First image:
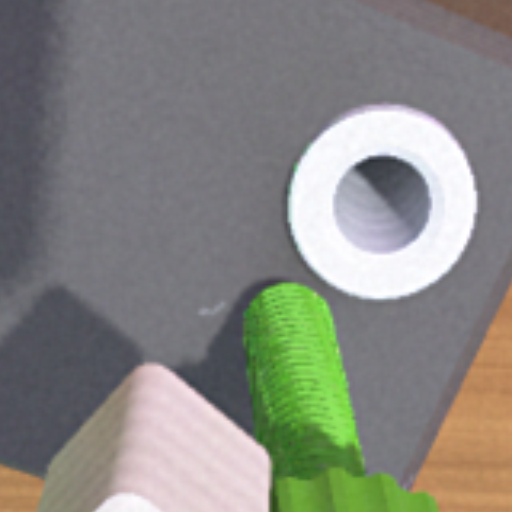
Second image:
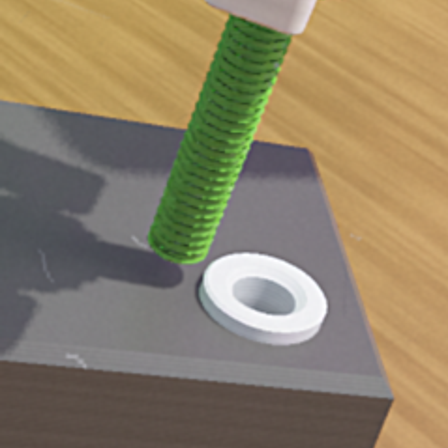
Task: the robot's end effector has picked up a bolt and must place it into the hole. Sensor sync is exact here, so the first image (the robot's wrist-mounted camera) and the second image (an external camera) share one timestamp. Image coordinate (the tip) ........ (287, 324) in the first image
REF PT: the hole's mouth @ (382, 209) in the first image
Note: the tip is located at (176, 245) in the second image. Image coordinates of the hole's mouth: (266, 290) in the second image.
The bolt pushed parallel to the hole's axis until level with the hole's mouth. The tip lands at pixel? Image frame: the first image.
(287, 314)

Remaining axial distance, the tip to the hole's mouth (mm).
2.2 mm

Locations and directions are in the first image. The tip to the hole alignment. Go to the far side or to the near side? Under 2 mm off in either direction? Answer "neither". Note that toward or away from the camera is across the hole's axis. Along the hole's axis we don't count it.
near side

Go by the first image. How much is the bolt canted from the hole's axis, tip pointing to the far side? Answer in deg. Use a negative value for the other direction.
-1

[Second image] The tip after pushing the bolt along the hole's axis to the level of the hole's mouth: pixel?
(172, 259)

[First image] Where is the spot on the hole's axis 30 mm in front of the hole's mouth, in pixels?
(397, 348)

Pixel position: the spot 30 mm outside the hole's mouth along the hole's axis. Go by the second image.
(337, 94)

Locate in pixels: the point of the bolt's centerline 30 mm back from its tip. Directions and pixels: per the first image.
(315, 487)

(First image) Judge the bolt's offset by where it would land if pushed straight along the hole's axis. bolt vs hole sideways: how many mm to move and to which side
8.6 mm, right

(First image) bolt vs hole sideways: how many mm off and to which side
8.6 mm, left

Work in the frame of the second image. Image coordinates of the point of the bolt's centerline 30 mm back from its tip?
(249, 56)

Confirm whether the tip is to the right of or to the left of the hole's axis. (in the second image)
left
